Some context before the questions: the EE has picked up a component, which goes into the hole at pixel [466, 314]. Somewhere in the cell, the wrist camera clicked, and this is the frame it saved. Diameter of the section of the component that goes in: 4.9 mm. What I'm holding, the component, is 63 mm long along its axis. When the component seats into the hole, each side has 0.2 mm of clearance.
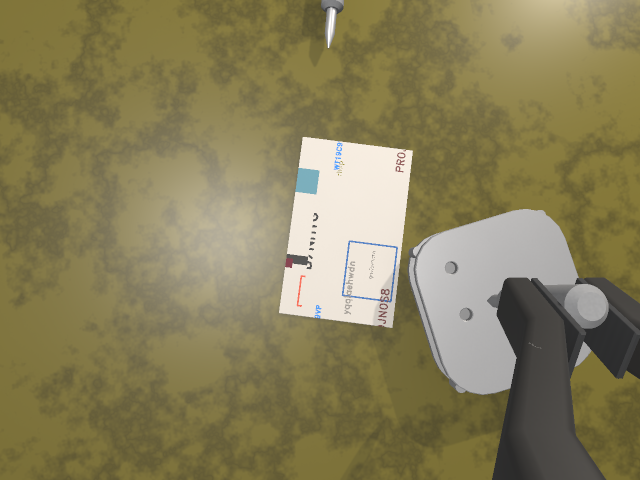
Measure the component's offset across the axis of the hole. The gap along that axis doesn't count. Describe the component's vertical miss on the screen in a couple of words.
Too far up
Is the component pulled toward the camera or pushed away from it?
pushed
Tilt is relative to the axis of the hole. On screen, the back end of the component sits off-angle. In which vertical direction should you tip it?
Down
